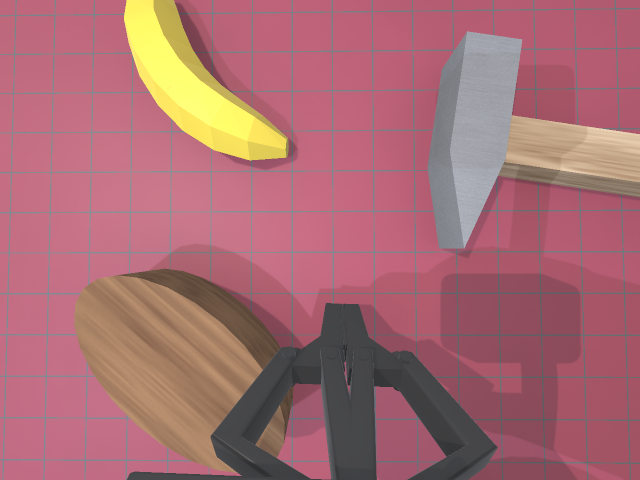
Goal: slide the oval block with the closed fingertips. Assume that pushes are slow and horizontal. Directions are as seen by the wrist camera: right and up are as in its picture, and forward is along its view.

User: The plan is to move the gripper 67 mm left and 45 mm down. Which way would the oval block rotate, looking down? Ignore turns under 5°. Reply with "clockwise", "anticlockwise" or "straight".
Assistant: clockwise

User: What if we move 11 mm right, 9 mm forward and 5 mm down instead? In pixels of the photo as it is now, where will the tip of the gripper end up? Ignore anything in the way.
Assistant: (361, 316)

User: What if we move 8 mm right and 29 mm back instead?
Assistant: (370, 333)

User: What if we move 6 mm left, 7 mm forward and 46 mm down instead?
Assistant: (327, 399)

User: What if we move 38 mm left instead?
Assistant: (260, 311)
